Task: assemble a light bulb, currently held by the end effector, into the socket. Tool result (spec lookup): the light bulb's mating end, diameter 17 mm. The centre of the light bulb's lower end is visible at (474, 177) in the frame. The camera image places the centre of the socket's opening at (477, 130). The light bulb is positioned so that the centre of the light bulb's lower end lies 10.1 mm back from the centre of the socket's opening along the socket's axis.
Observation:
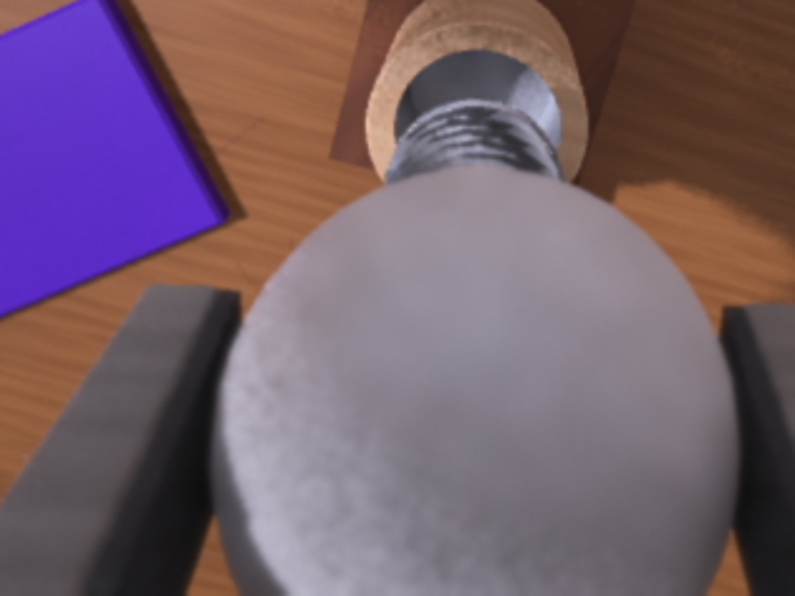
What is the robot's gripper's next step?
Move the light bulb 1.0 mm nearer to the camera. Then slide it straight in.

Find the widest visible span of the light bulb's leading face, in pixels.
160

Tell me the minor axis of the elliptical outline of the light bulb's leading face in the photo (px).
149

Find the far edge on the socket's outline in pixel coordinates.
(471, 207)

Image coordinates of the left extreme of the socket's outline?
(393, 124)

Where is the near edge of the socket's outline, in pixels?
(483, 49)

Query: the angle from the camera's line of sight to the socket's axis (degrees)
20

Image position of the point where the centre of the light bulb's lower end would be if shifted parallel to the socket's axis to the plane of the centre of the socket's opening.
(477, 139)

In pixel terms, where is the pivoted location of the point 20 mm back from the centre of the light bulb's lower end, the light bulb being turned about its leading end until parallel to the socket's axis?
(467, 284)
